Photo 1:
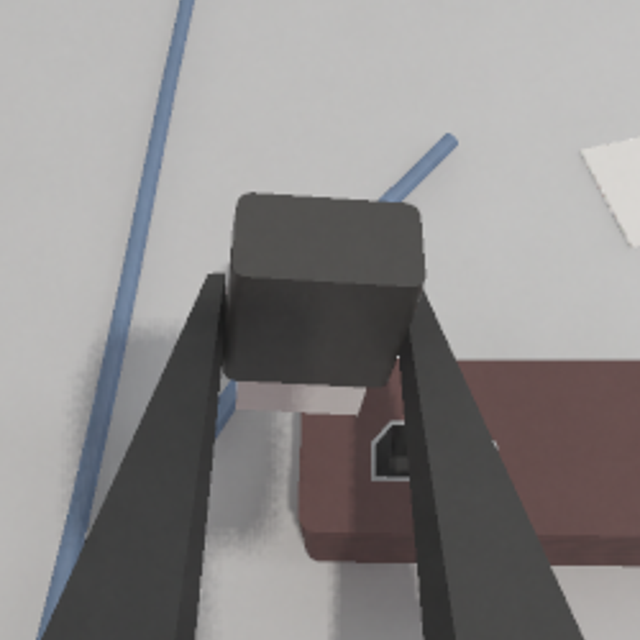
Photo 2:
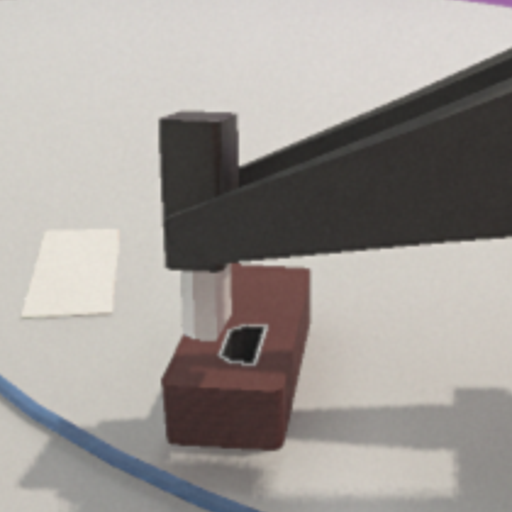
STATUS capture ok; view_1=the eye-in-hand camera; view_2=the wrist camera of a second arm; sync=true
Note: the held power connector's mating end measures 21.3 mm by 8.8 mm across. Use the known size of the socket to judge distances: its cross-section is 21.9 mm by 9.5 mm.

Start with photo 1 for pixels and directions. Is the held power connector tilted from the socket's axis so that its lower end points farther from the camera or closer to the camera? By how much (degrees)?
0°
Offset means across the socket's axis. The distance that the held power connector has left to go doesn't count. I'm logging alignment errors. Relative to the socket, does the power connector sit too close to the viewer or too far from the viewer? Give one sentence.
It sits too far from the viewer.
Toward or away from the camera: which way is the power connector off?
Away from the camera
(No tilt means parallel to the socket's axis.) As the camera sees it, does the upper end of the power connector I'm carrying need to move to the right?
No
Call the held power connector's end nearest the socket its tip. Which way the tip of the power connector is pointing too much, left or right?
It points too much to the left.
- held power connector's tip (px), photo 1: (297, 388)
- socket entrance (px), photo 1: (434, 450)
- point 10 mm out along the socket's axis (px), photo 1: (436, 429)
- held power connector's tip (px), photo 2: (206, 326)
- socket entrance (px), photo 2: (242, 343)
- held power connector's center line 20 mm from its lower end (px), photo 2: (204, 245)
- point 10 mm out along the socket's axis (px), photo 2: (241, 311)
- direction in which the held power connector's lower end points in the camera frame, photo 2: [-0.04, 0.92, 0.39]
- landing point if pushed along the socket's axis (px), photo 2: (210, 386)
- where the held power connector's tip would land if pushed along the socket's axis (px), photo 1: (303, 426)
